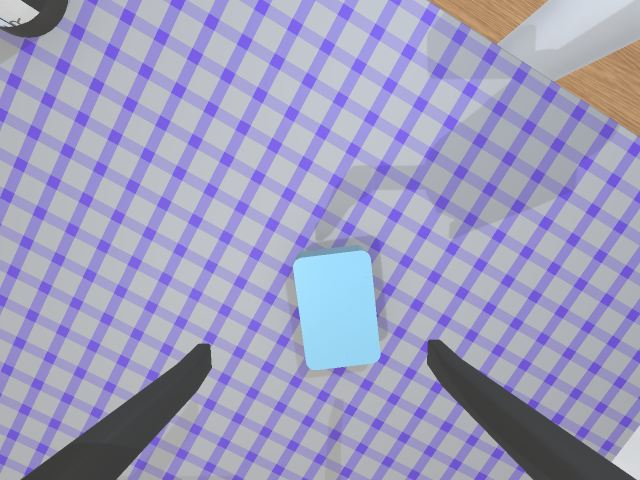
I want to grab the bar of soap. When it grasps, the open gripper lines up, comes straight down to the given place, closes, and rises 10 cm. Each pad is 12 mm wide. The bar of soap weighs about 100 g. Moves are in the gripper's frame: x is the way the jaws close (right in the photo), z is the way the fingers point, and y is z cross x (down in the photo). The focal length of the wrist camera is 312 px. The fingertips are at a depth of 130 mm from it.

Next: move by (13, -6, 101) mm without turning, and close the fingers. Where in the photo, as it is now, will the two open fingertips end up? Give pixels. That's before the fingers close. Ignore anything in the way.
(275, 278) and (397, 276)

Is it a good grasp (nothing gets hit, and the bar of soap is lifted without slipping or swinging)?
Yes

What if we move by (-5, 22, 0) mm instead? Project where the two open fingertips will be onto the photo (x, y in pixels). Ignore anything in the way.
(202, 406) and (413, 402)
